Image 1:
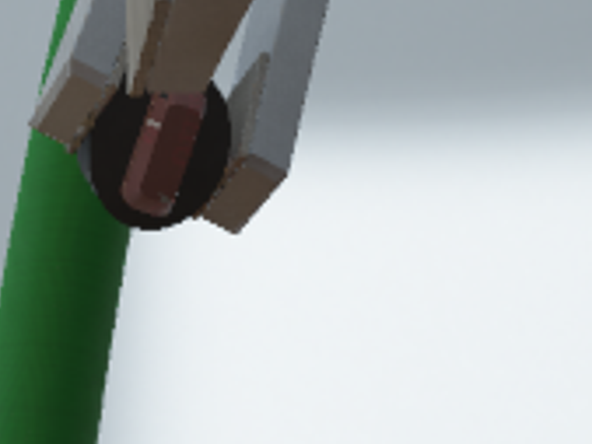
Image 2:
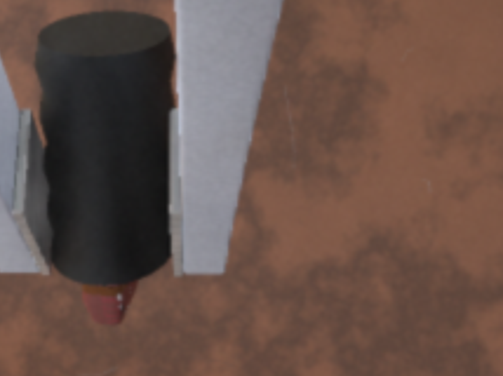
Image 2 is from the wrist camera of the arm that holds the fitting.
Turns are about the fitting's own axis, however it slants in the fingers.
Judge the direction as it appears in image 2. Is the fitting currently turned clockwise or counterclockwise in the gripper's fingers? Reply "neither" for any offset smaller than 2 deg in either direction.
Clockwise
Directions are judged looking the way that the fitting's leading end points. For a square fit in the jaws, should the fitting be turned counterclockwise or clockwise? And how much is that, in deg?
Counterclockwise, 9.4 deg
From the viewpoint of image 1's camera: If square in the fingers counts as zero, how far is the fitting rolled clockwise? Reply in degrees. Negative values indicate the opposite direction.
-9.4
